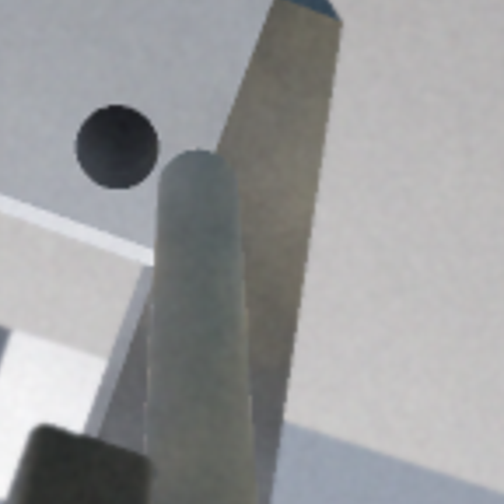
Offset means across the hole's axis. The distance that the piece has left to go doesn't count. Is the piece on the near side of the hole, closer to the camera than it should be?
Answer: No
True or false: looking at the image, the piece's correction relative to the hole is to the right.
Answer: False
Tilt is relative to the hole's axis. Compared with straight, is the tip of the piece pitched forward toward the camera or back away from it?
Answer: The tip is pitched forward toward the camera.
